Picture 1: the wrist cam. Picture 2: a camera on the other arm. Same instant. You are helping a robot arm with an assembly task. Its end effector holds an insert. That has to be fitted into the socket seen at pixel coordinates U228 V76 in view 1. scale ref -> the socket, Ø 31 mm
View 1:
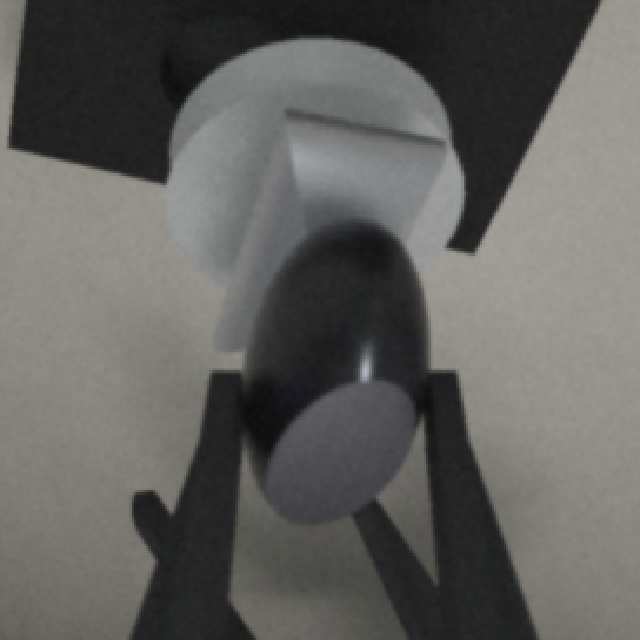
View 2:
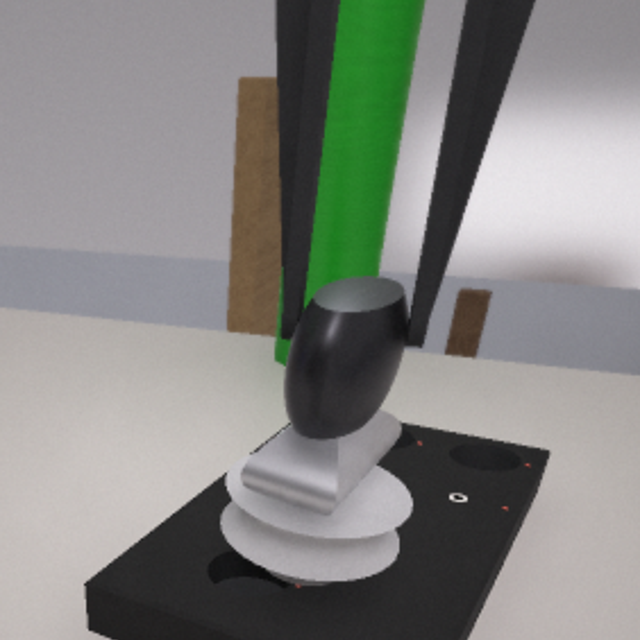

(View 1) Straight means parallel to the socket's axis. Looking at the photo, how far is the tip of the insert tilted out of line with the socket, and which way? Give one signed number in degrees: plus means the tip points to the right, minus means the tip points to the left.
-4°
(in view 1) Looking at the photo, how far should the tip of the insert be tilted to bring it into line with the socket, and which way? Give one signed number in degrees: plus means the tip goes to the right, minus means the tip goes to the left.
4°
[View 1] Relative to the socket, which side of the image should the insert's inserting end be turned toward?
Right
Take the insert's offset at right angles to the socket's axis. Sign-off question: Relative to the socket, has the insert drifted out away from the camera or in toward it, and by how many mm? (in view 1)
Out away from the camera, 3.0 mm
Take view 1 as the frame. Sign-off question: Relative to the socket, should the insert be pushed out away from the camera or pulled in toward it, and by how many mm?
In toward the camera, 3.0 mm
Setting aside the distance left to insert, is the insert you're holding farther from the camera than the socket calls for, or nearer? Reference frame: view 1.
Farther
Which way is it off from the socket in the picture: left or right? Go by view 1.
Right
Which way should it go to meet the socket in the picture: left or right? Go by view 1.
Left
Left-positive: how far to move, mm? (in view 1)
18.3 mm
